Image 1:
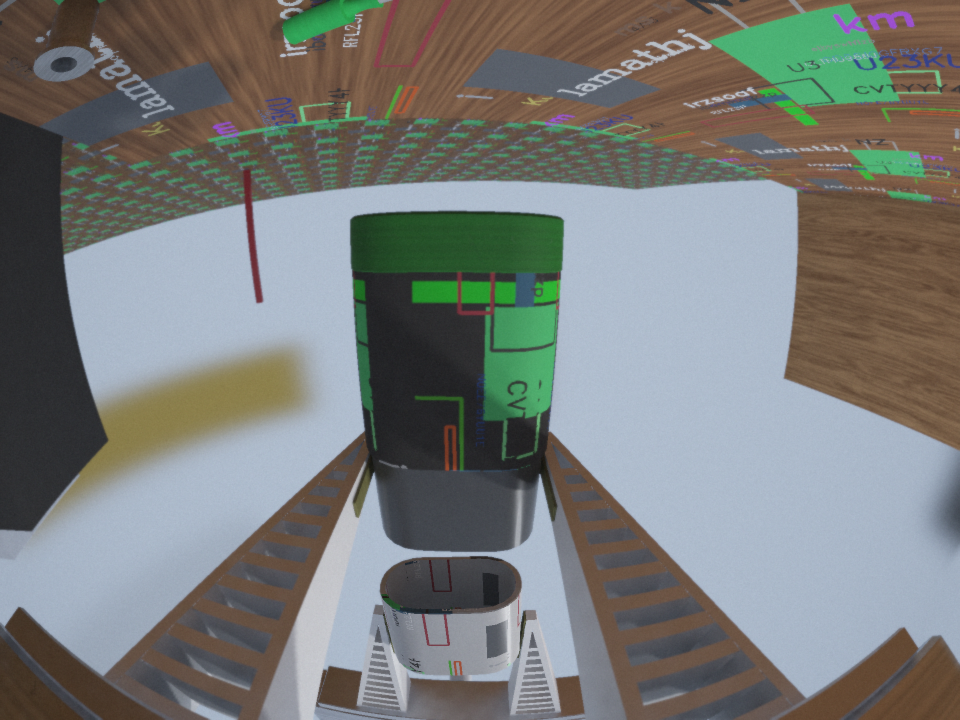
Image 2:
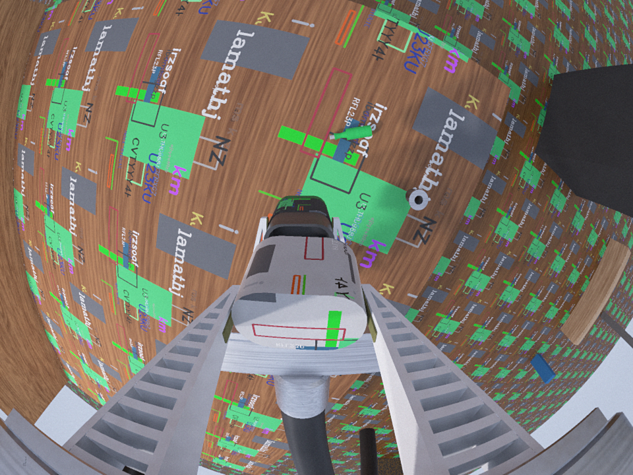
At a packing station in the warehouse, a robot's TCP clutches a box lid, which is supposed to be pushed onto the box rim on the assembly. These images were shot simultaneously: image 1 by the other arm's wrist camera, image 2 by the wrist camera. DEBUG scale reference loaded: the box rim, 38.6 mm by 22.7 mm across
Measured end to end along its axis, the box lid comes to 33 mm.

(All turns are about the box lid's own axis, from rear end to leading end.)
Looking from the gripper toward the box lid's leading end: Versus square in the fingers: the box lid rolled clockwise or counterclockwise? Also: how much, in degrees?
2° clockwise
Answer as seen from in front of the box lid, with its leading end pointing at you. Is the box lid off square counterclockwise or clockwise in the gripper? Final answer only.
Counterclockwise
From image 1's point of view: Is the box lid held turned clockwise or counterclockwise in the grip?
Counterclockwise
